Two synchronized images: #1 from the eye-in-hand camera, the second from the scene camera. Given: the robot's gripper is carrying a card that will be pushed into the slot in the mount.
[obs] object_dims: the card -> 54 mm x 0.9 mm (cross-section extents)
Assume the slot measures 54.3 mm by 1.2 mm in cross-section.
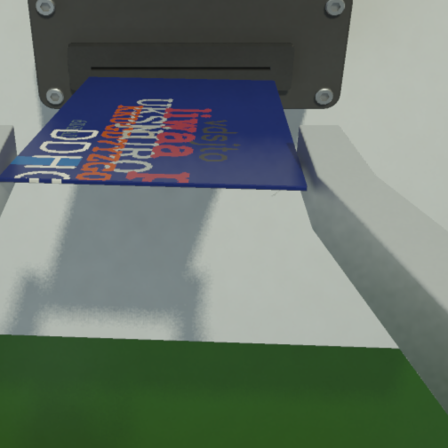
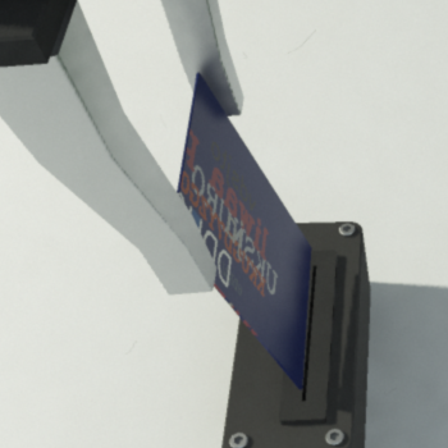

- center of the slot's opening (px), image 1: [180, 68]
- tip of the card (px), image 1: [181, 80]
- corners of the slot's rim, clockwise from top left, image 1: [94, 66], [267, 66], [267, 70], [94, 70]
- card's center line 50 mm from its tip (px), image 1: [167, 127]
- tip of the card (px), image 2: [306, 315]
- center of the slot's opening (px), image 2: [309, 329]
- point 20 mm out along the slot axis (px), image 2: [301, 294]
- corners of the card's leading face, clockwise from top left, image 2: [309, 251], [311, 251], [302, 385], [300, 386]
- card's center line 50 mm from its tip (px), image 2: [242, 227]
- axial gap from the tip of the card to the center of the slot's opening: 8.1 mm
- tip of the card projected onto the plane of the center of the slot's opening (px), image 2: [309, 329]
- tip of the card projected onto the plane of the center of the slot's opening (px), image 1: [181, 68]

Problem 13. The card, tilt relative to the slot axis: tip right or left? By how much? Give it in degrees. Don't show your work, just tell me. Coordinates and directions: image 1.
right, 4°

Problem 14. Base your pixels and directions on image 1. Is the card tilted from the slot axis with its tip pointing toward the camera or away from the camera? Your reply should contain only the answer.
away
